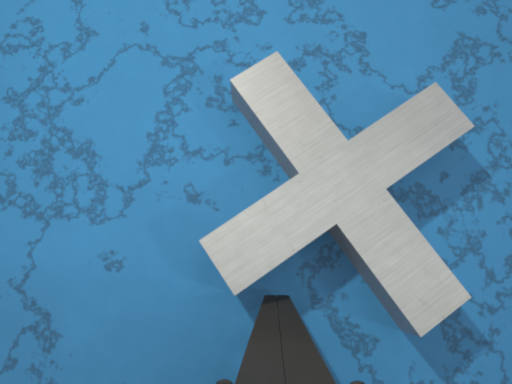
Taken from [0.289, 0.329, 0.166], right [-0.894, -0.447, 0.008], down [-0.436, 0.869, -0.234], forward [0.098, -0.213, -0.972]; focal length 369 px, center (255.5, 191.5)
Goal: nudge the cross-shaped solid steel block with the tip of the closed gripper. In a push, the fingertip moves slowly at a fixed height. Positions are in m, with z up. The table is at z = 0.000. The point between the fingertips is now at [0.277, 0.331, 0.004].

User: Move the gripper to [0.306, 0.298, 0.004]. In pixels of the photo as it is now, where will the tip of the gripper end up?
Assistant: [250, 199]

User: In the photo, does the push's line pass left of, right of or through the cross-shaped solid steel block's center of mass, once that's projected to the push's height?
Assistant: Left of it

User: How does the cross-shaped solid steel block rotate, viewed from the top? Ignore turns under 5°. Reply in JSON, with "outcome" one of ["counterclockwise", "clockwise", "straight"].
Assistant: {"outcome": "clockwise"}

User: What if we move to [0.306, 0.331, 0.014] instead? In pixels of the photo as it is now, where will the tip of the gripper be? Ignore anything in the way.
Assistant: [212, 265]

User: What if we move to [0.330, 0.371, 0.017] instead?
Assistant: [106, 332]

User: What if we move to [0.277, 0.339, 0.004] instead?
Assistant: [267, 317]
